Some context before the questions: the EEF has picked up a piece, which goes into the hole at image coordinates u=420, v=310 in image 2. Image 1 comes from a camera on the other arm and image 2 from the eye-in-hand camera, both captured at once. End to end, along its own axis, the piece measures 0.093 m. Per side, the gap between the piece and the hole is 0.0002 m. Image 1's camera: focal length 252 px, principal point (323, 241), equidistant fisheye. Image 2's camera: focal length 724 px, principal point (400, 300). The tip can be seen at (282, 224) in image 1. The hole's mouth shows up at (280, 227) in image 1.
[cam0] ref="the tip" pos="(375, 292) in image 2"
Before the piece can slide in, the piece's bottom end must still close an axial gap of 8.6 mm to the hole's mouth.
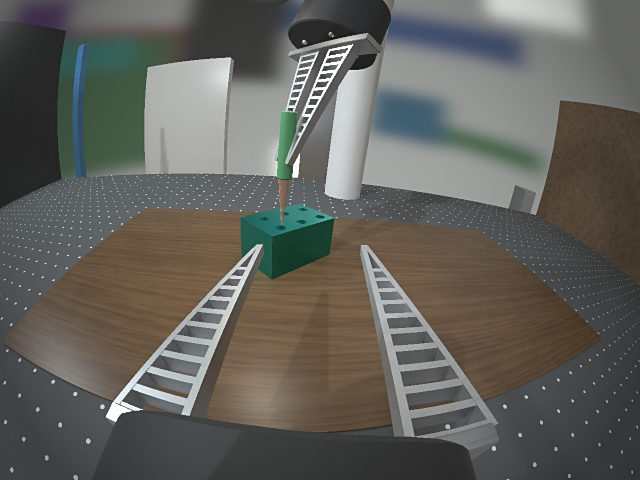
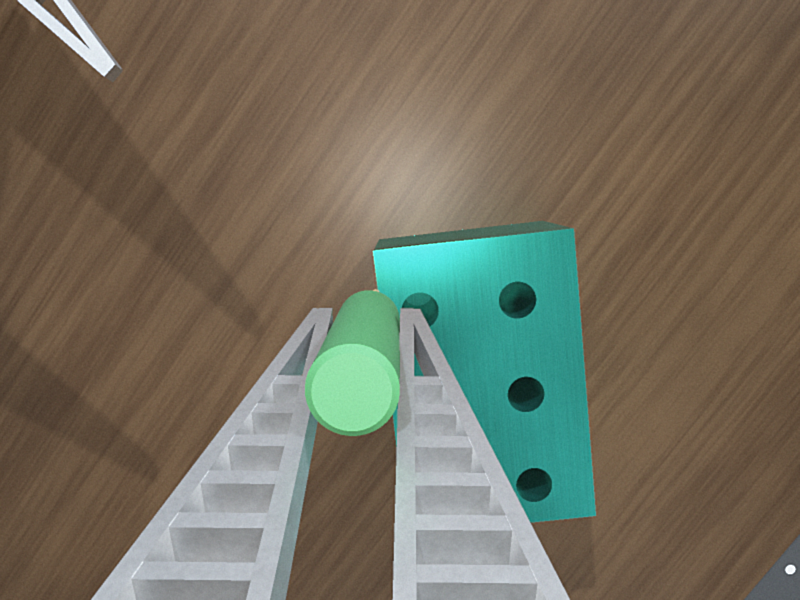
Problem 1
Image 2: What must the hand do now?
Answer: Shift the piece 11.6 mm right and 6.2 mm toward the bottom of the picture. Then slide it straight in.
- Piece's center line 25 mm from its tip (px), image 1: (283, 196)
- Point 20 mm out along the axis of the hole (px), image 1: (281, 206)
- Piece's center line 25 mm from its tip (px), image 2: (371, 308)
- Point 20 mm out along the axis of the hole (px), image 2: (421, 324)
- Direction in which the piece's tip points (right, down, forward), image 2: [0.00, -0.15, 0.99]
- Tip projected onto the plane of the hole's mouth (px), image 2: (377, 288)
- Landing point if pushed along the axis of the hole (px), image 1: (281, 233)
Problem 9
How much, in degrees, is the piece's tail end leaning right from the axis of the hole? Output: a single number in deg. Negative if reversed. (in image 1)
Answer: -0.5
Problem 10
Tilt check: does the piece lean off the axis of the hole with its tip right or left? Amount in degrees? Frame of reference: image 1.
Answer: 0.5° right
